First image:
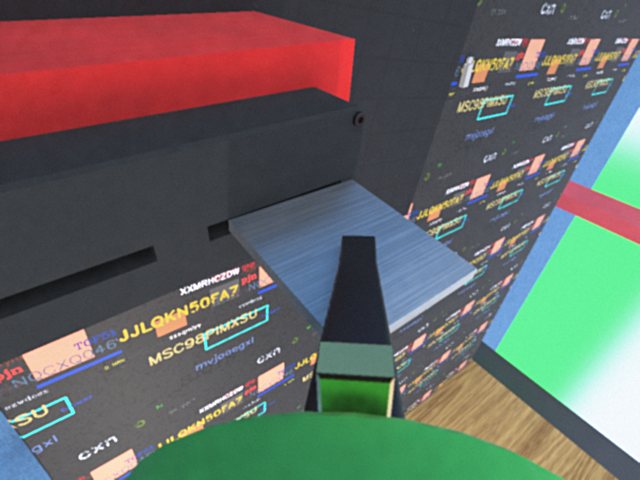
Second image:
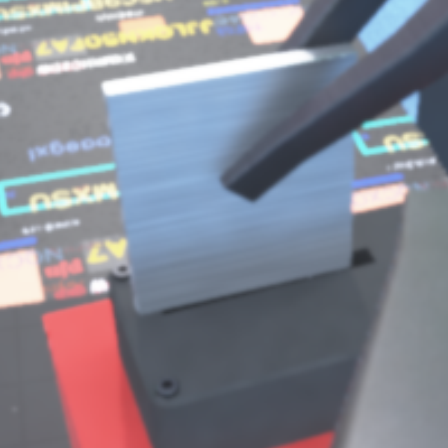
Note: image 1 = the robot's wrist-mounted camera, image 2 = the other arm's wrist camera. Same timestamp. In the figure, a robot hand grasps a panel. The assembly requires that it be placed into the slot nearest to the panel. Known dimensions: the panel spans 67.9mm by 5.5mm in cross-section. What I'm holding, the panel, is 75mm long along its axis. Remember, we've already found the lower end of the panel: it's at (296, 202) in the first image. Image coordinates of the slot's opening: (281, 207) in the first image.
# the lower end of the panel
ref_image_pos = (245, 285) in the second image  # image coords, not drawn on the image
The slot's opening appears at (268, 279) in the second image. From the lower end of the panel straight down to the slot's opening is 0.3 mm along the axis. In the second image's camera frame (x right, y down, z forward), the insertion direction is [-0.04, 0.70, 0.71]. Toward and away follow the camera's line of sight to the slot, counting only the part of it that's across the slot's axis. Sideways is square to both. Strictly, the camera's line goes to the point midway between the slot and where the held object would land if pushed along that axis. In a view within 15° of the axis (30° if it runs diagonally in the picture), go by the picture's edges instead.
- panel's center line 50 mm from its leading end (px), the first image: (370, 267)
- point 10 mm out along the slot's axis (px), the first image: (294, 218)
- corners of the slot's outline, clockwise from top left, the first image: (207, 226), (341, 179), (340, 193), (209, 241)
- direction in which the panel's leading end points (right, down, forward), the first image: [-0.61, -0.56, 0.56]
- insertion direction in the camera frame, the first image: [-0.61, -0.51, 0.60]
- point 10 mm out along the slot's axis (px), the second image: (268, 255)
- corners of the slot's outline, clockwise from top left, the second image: (155, 298), (367, 247), (376, 262), (162, 314)
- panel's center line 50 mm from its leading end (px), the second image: (237, 147)
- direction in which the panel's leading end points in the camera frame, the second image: [-0.02, 0.74, 0.67]
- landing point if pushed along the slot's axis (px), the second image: (245, 286)
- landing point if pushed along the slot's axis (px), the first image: (295, 202)
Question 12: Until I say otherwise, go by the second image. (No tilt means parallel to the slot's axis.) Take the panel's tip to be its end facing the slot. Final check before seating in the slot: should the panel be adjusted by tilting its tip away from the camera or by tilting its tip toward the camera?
It should be adjusted by tilting its tip 3° away from the camera.
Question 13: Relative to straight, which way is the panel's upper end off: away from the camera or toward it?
Its upper end is off away from the camera.
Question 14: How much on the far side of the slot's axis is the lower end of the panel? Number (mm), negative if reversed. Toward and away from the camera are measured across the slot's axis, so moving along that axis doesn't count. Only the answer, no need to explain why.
-2.7
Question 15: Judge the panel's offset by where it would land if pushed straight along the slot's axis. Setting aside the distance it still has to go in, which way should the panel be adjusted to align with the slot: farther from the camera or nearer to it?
Farther
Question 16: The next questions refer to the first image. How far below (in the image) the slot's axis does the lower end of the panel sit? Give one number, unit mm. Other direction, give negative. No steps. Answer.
-6.1
